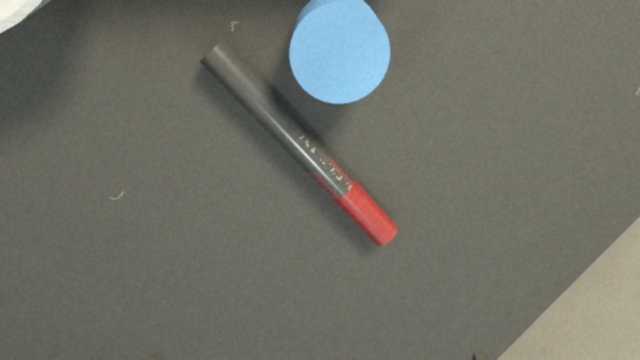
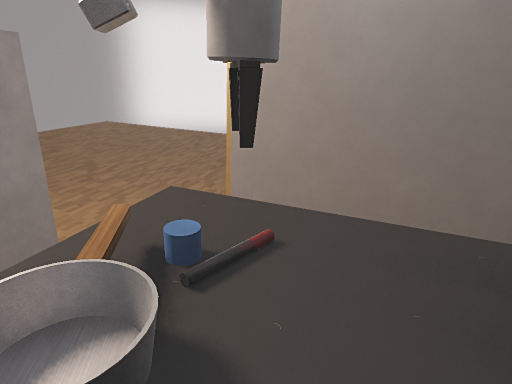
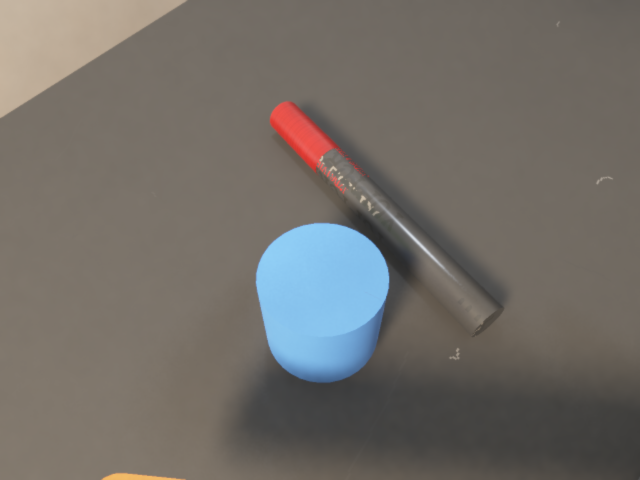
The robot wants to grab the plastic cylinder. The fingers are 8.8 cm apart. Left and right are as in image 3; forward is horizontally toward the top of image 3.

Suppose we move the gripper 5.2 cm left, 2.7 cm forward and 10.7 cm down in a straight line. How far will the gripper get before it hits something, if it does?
All the way
